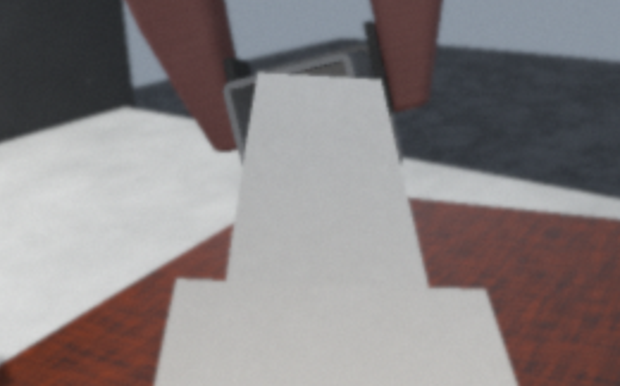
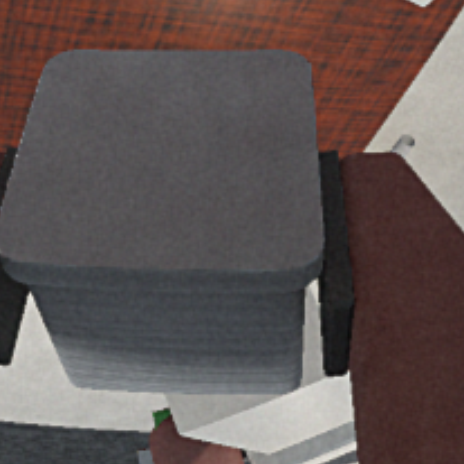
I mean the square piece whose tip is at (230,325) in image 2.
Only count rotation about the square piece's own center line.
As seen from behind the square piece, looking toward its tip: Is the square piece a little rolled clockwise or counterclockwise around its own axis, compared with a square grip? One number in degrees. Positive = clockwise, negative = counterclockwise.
+6.9

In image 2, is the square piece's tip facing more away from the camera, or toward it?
Toward

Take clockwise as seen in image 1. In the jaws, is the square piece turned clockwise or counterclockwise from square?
Clockwise
